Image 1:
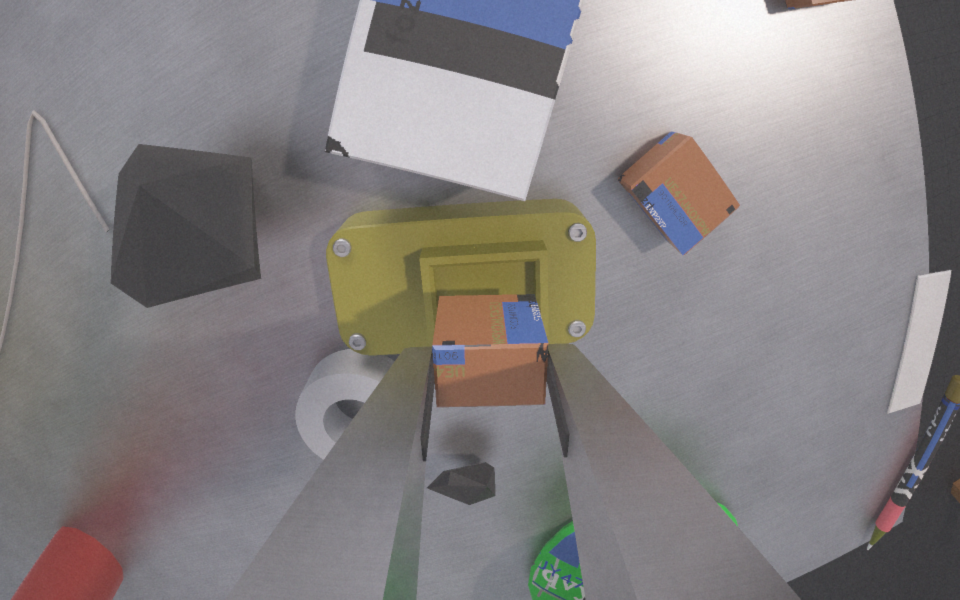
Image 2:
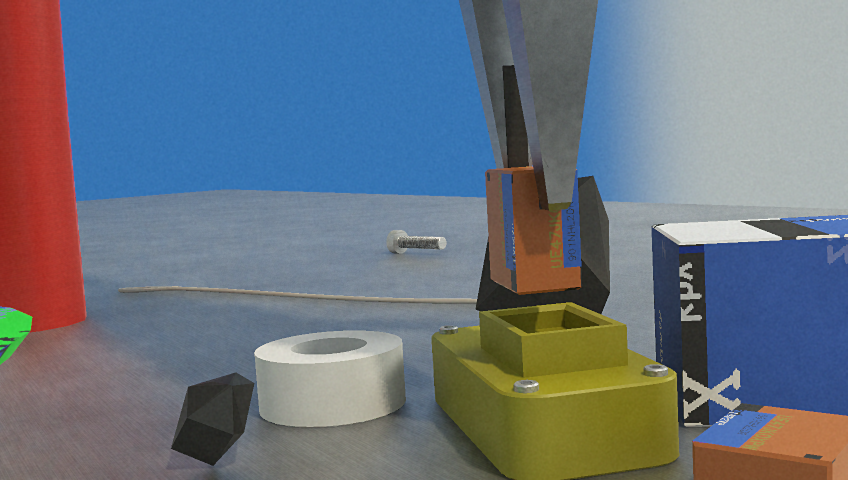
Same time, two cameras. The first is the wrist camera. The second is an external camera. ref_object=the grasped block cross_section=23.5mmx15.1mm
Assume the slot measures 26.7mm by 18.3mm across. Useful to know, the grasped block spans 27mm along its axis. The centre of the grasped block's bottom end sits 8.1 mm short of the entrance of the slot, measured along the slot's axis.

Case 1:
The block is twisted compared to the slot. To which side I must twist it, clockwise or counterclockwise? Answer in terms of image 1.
Counterclockwise
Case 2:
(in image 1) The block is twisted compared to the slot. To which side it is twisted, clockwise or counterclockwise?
Clockwise
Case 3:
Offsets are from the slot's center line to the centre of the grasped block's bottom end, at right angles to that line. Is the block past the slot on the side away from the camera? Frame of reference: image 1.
Yes
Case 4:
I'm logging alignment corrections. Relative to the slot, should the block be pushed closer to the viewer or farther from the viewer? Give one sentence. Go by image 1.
It should be pushed closer to the viewer.
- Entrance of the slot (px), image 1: (486, 298)
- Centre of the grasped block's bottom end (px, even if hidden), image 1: (487, 321)
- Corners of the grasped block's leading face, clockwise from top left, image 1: (442, 297), (531, 295), (530, 344), (444, 346)
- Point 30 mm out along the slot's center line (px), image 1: (489, 352)
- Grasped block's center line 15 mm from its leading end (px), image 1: (489, 349)
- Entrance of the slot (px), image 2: (548, 317)
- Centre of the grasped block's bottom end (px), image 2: (534, 285)
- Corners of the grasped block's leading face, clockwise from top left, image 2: (494, 281), (548, 276), (578, 289), (519, 294)
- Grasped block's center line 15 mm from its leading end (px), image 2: (531, 221)
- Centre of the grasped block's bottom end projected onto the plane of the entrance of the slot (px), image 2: (536, 319)
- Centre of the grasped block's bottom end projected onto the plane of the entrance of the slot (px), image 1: (486, 308)
